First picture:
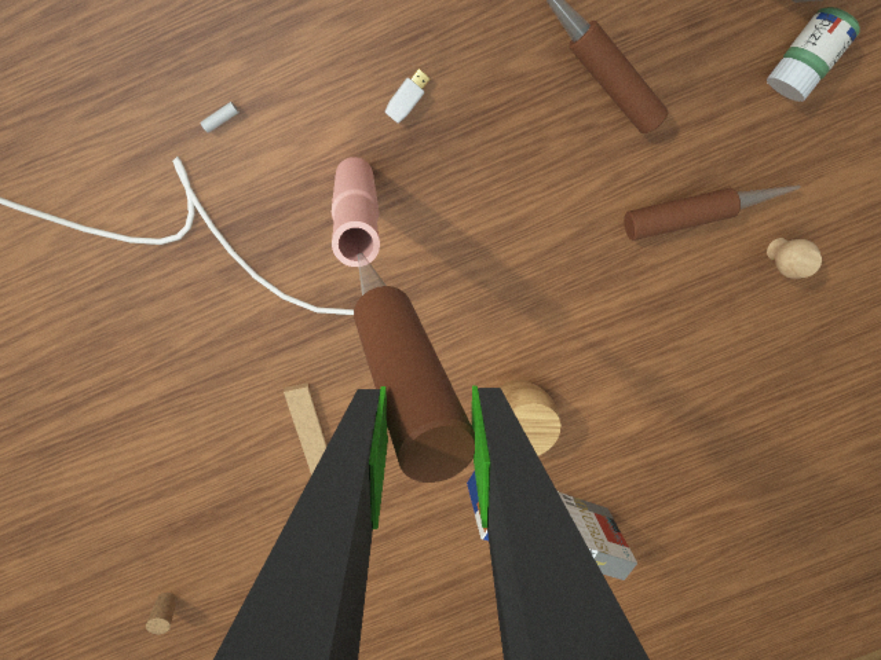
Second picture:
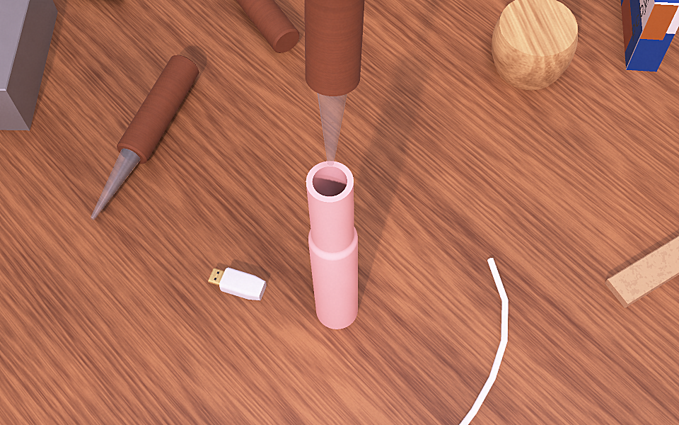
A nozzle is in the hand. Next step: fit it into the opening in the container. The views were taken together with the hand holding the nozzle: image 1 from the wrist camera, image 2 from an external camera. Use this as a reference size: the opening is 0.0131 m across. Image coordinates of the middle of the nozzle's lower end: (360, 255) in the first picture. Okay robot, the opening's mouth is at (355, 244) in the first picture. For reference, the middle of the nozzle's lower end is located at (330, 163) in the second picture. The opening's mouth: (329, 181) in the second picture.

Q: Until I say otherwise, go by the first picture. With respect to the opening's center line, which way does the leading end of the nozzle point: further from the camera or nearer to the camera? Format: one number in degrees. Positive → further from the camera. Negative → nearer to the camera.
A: -6
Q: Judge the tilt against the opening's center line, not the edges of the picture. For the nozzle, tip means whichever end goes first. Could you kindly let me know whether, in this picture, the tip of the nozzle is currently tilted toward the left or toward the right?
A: The tip is tilted toward the left.
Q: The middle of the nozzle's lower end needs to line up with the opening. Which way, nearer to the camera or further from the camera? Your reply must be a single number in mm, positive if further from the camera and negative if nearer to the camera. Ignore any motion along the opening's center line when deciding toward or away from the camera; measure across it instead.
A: -1.2
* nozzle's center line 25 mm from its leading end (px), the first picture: (372, 286)
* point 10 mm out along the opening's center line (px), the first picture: (356, 252)
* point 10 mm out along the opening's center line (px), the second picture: (329, 167)
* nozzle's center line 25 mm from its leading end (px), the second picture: (331, 115)
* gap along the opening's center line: 9.7 mm
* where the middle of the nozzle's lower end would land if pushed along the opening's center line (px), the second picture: (331, 177)
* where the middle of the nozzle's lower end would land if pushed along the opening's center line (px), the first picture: (360, 247)
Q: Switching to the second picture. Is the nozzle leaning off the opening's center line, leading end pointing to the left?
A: yes
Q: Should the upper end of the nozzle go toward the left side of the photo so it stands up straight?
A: Yes
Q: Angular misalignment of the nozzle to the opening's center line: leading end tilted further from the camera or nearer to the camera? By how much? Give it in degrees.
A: 10° nearer
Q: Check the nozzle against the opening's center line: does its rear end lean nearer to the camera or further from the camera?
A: further
